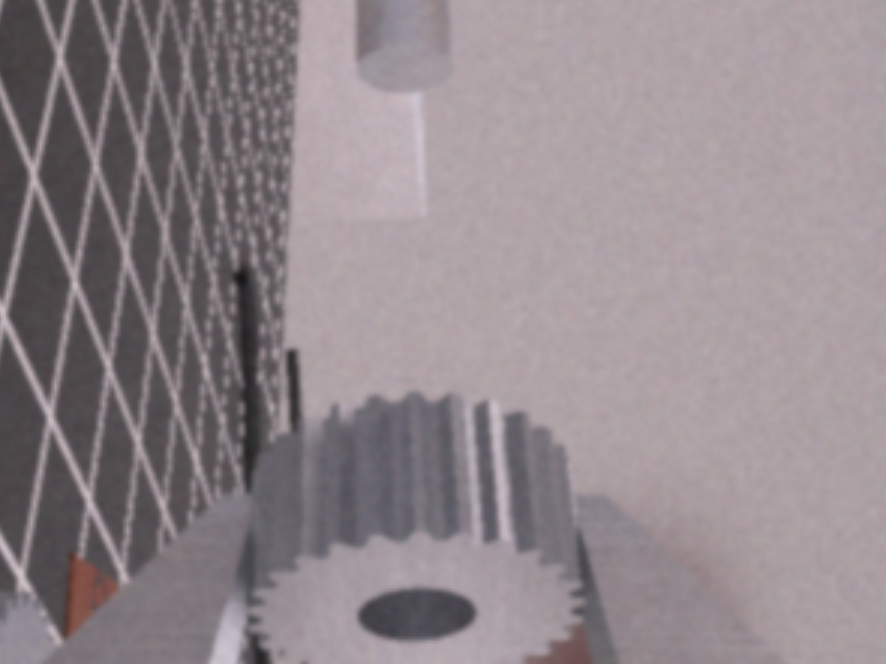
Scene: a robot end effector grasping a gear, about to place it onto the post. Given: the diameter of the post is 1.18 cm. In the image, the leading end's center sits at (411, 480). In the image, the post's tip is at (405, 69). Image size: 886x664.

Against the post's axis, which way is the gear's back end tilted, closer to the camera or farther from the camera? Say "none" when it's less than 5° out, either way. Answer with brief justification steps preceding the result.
If it were straight, the gear would be seen about 77° from end-on
It's seen about 60° from end-on
Its back end leans 77 - 60 = 17° closer to the camera, so its leading end points farther from the camera
Answer: Closer
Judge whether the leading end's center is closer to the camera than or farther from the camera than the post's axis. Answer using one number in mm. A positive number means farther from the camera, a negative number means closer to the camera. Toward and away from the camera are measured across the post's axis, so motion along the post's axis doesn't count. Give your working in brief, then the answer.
Leading end at (411, 480), post at (405, 69)
Gap along the axis ≈ 48.2 mm
Pushed straight on, it lands at (397, 93)
Its miss has a component of 23.0 px farther from the camera
Scale that way ≈ 3.99 px/mm
Offset = 23.0 / 3.99 = 5.8 mm
Answer: 5.8
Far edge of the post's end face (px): (406, 93)
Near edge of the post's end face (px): (404, 44)
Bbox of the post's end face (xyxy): [356, 44, 454, 93]
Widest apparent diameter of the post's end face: 97 px
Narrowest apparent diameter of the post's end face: 48 px
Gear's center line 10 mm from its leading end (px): (415, 565)
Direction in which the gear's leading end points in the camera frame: [-0.04, -0.72, 0.69]
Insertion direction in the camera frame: [-0.04, -0.89, 0.45]
